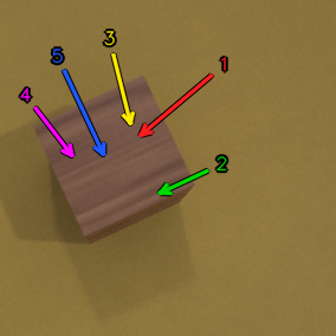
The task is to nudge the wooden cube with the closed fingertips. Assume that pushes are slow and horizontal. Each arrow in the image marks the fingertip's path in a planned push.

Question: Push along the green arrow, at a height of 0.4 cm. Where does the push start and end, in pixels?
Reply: From (207, 170) to (160, 192)

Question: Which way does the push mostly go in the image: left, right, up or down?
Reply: left

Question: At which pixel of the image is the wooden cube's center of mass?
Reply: (113, 168)

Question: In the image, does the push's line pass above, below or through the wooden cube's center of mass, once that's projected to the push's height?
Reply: Below it

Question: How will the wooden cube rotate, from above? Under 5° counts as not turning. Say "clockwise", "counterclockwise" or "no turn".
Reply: clockwise
